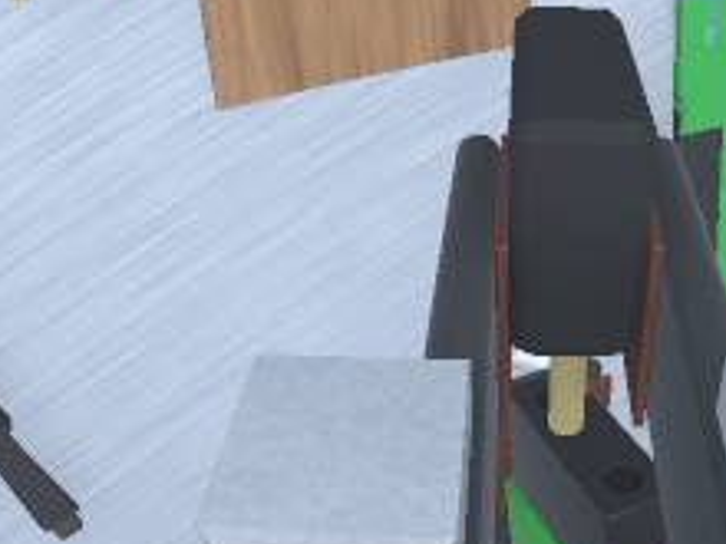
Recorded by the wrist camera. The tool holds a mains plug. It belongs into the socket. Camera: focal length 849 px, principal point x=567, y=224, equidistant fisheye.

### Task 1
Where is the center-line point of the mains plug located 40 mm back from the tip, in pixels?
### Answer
x=573, y=101
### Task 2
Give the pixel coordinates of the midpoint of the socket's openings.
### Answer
x=586, y=434
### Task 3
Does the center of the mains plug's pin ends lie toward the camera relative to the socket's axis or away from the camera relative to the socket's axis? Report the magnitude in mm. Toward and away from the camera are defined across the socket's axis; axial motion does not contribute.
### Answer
away, 4.8 mm
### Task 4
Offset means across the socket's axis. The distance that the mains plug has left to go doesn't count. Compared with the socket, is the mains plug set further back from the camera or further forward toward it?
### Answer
Further back
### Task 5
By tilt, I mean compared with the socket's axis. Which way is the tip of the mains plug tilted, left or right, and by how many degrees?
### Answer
Left, 3 degrees
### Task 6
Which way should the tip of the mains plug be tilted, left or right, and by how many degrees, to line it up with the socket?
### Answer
Right, 3 degrees
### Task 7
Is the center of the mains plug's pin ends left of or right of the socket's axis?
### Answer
left
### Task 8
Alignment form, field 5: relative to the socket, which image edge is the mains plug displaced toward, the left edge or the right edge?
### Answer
Left edge
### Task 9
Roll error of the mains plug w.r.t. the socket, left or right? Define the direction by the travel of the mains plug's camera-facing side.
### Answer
left
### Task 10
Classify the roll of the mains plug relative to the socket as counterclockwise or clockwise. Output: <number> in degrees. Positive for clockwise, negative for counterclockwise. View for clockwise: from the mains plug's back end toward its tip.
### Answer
26
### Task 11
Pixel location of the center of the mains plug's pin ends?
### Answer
x=562, y=377
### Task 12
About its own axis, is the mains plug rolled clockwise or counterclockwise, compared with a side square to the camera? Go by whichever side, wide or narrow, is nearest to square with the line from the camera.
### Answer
counterclockwise
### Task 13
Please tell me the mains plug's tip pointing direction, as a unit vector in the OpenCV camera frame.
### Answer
[-0.03, 0.86, 0.51]
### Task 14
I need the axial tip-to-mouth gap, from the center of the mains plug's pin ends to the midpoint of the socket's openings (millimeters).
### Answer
6.3 mm
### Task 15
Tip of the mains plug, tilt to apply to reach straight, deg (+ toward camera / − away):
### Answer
3°
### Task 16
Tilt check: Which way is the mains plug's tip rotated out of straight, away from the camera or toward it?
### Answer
The tip is rotated 3° away from the camera.
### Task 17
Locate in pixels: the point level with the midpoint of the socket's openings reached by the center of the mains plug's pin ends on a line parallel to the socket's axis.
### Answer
x=564, y=412
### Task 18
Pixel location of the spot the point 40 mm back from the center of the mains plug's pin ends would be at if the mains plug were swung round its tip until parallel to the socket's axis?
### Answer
x=553, y=94
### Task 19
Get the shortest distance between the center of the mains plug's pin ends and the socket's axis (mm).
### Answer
5.7 mm
